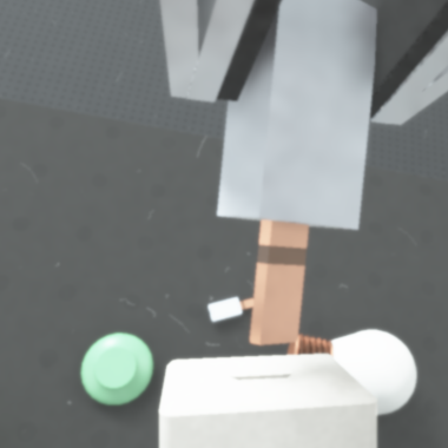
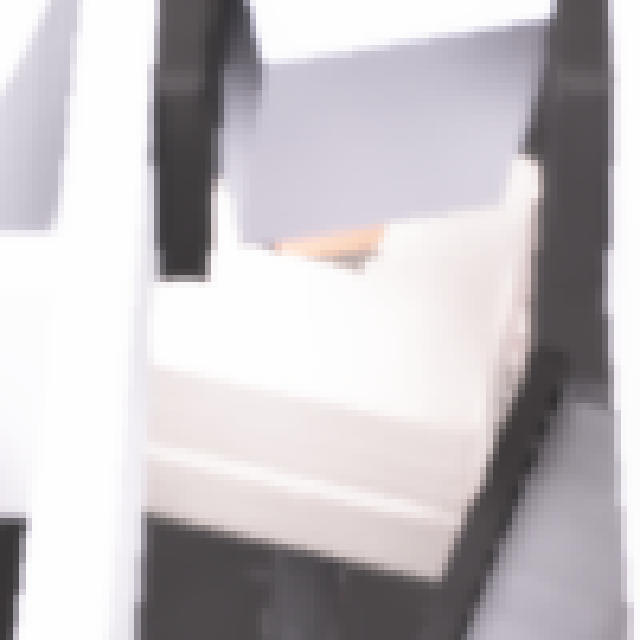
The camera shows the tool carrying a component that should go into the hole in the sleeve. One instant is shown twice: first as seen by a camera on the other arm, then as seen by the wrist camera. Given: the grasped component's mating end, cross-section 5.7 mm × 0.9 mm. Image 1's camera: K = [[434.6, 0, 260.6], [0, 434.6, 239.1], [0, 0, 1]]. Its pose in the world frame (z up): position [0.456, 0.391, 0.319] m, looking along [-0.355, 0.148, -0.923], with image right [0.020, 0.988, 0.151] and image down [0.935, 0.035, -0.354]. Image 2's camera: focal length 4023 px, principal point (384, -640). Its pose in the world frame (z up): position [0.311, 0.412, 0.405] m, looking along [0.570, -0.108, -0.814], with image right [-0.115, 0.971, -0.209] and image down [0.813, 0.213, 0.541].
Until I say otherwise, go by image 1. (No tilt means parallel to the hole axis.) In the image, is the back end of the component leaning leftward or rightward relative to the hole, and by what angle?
Rightward, 5°
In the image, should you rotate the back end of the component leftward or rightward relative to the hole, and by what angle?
Leftward, 5°
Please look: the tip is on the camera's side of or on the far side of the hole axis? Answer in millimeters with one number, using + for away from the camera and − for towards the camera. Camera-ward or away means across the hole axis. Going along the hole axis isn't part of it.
-0.7
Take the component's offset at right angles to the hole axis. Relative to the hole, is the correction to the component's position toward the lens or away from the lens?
Away from the lens
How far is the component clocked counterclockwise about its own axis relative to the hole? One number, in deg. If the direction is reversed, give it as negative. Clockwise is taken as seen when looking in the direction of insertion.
25
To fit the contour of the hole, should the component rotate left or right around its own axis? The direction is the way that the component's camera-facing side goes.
left
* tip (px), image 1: (276, 342)
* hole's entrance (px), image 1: (261, 376)
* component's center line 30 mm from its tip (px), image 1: (306, 37)
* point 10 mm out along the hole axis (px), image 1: (262, 277)
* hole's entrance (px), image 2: (312, 247)
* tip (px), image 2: (333, 242)
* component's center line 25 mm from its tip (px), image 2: (377, 31)
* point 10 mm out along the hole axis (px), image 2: (307, 166)
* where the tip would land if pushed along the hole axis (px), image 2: (335, 271)
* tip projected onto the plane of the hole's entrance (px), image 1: (276, 379)
